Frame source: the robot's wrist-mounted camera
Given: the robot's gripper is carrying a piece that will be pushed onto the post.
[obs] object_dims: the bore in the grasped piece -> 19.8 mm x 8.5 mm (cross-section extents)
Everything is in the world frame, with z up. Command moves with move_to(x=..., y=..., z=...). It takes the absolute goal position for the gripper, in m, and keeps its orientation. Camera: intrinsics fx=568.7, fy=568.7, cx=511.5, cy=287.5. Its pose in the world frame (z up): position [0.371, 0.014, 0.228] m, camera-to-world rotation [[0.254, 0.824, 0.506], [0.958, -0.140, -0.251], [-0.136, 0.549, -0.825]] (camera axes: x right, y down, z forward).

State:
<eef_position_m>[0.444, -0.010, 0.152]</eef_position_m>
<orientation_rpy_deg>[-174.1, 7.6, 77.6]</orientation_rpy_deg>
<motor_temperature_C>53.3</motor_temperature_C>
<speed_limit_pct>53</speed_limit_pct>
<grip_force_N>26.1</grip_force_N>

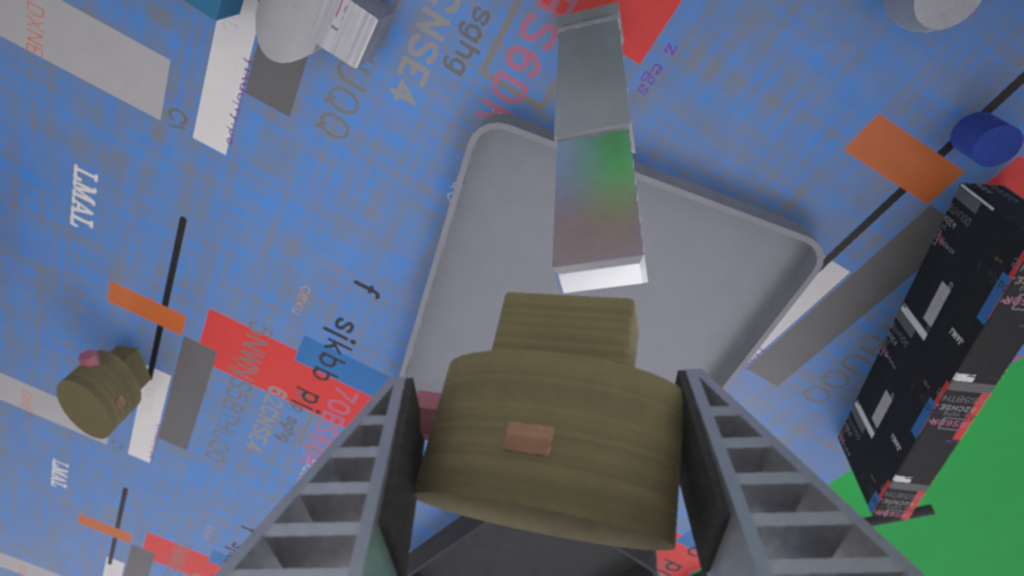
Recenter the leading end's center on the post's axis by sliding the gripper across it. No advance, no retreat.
move_to(x=0.447, y=-0.005, z=0.151)
